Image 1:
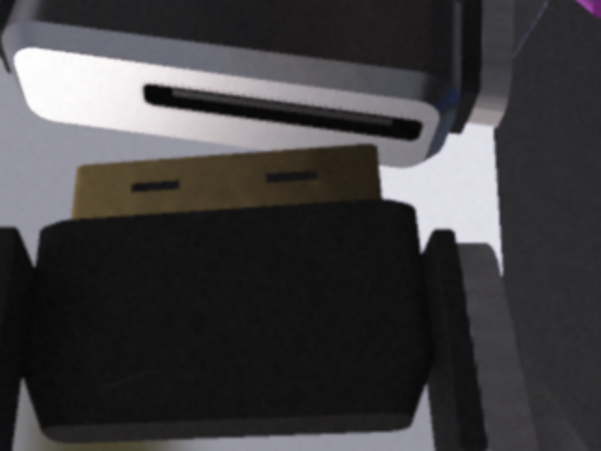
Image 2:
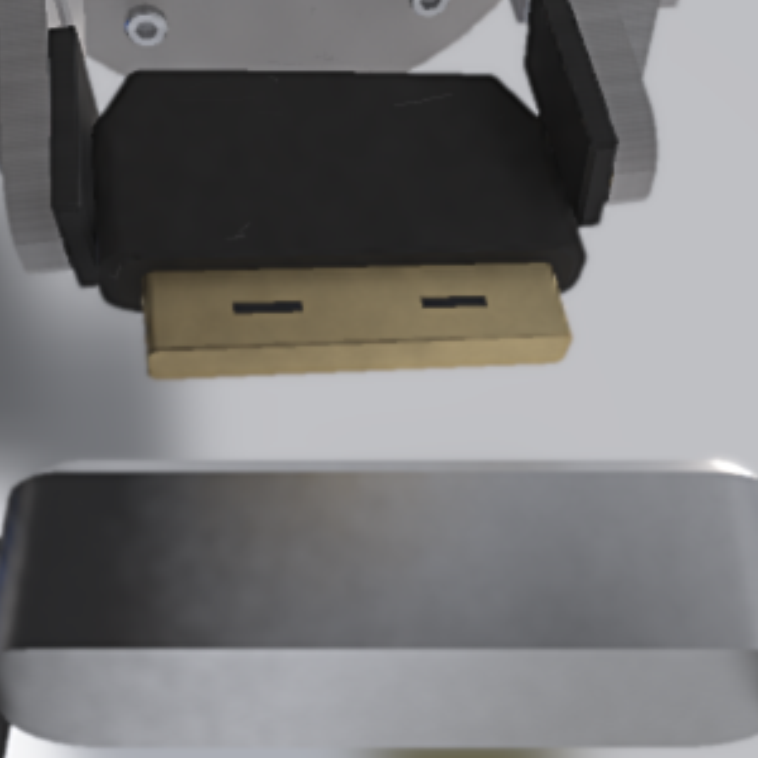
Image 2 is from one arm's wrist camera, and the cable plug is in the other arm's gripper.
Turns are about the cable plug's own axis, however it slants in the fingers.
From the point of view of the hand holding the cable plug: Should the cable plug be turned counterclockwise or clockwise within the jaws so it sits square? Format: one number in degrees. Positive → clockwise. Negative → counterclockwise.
8

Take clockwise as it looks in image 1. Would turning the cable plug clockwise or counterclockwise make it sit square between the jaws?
Clockwise

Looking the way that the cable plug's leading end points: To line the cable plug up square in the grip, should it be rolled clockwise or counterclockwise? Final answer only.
Clockwise
